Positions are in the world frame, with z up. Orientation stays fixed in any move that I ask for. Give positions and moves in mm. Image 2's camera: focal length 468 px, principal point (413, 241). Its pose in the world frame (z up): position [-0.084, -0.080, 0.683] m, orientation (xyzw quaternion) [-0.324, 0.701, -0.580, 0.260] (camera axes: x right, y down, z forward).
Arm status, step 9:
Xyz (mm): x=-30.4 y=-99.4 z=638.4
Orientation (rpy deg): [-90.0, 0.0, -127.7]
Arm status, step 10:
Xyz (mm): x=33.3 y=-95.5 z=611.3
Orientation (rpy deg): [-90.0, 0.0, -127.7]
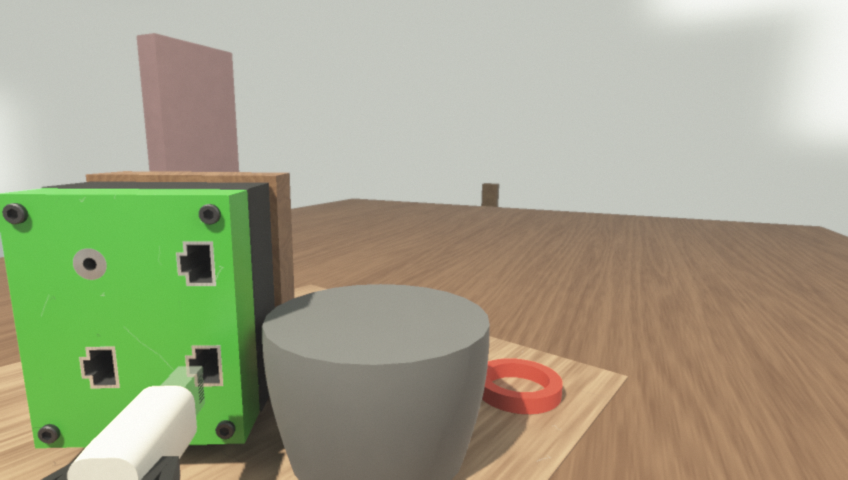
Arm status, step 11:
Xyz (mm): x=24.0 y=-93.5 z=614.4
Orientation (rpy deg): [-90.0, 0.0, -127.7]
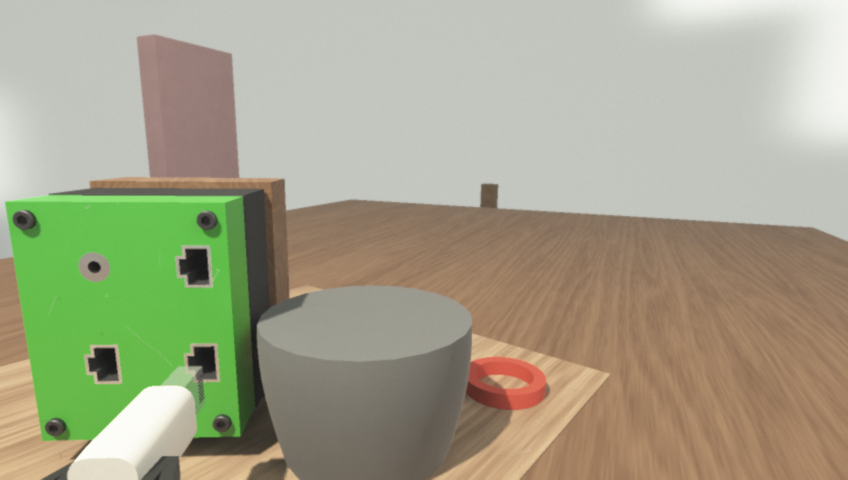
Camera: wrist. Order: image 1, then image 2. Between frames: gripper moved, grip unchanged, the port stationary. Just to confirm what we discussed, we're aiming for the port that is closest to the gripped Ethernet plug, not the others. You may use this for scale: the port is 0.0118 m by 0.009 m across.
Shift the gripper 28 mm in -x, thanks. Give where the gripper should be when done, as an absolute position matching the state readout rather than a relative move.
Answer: x=-4.0 y=-93.5 z=614.4
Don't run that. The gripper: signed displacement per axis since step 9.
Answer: x=54.4 y=5.9 z=-24.0
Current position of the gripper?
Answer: x=24.0 y=-93.5 z=614.4
